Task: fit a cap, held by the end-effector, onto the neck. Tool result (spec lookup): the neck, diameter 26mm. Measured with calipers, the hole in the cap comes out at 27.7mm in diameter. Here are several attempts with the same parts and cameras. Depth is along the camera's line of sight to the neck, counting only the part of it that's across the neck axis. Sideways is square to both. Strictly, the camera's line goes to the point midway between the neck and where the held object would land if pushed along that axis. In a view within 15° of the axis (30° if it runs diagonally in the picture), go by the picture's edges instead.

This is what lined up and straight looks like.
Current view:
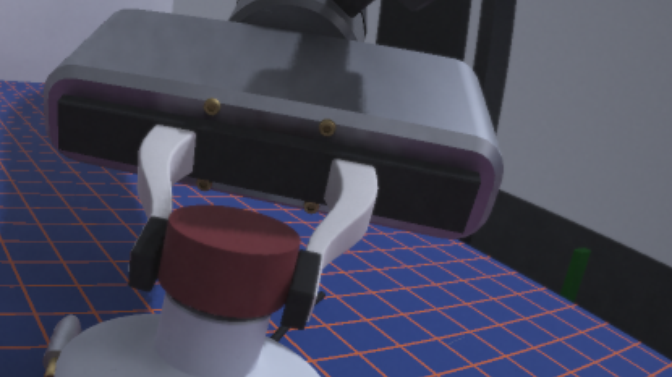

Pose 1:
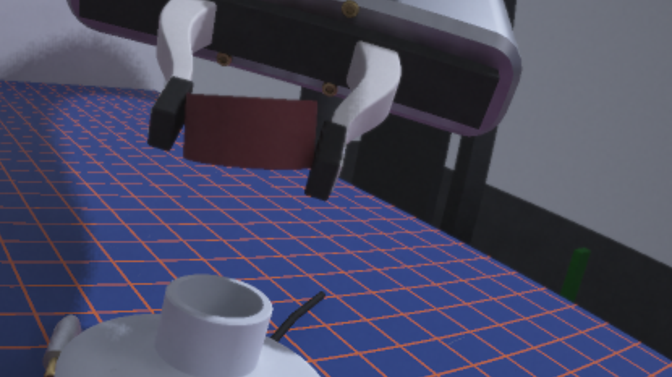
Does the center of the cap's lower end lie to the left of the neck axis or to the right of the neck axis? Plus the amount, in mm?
Right, 0.1 mm

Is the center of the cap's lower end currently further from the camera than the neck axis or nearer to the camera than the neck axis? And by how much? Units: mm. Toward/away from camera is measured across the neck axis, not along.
Further, 7.8 mm
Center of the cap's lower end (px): (247, 161)
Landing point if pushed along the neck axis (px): (223, 283)

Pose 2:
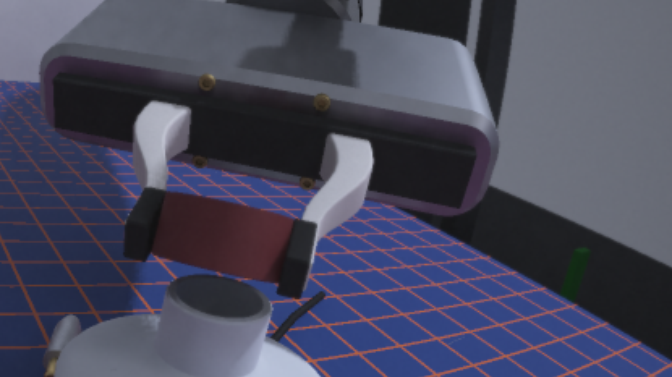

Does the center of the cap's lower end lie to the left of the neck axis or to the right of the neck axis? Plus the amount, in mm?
Left, 2.6 mm

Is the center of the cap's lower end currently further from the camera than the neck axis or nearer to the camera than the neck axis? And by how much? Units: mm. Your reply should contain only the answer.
Further, 0.4 mm
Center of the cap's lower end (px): (214, 268)
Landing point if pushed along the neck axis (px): (209, 293)

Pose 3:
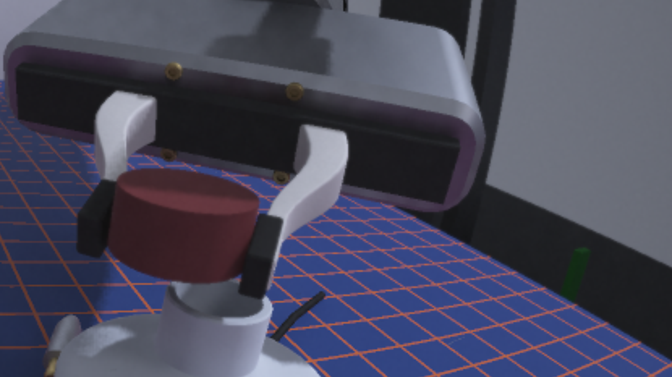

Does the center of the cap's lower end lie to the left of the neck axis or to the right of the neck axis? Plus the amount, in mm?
Left, 11.7 mm

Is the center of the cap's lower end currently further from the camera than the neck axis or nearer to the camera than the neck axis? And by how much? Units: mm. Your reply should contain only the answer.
Nearer, 8.5 mm
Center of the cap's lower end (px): (176, 253)
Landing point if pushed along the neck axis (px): (167, 302)

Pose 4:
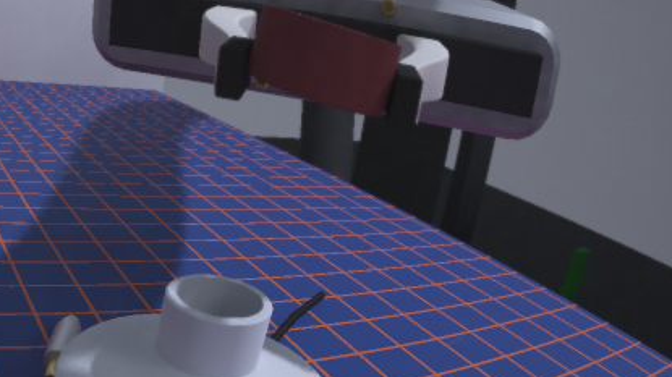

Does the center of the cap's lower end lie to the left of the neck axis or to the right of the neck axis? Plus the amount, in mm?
Right, 12.1 mm

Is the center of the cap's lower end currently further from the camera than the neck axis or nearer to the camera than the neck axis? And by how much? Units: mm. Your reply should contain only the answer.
Nearer, 1.4 mm
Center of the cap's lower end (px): (314, 92)
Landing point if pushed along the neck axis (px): (268, 310)

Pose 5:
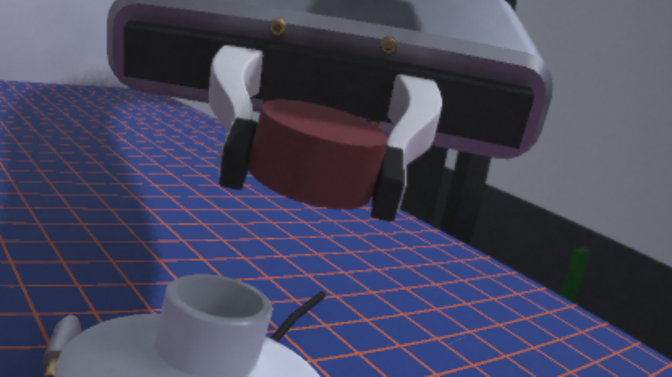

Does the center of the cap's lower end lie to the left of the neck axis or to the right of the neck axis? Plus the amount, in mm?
Right, 15.0 mm

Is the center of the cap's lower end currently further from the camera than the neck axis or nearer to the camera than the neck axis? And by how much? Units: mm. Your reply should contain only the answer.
Further, 11.9 mm
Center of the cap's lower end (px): (309, 181)
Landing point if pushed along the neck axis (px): (284, 290)

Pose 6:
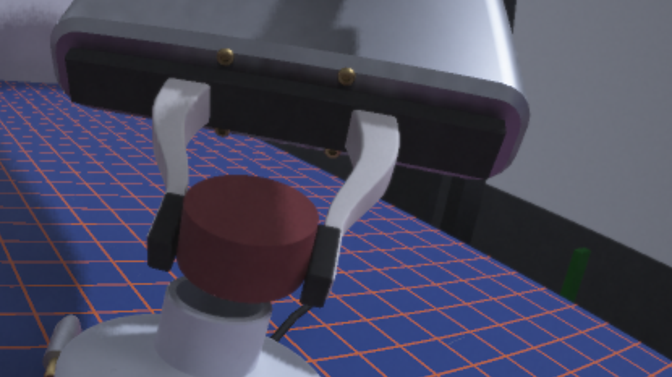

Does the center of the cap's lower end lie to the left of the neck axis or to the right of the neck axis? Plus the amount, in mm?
Right, 3.1 mm

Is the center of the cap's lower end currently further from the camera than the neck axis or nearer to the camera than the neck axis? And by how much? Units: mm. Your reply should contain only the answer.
Further, 2.1 mm
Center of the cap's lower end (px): (241, 262)
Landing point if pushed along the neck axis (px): (233, 295)

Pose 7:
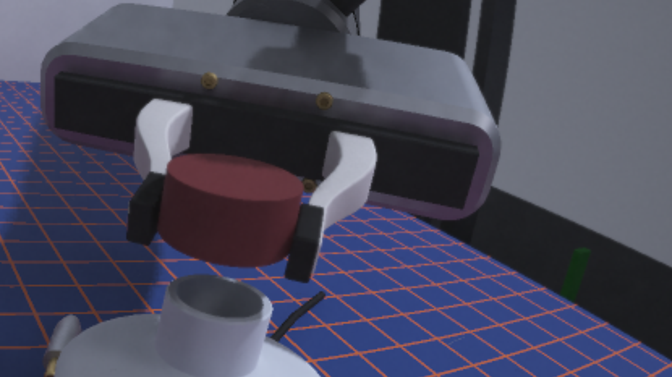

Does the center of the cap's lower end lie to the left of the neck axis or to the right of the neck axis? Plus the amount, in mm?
Left, 2.0 mm
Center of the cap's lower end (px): (224, 237)
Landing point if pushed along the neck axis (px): (211, 296)
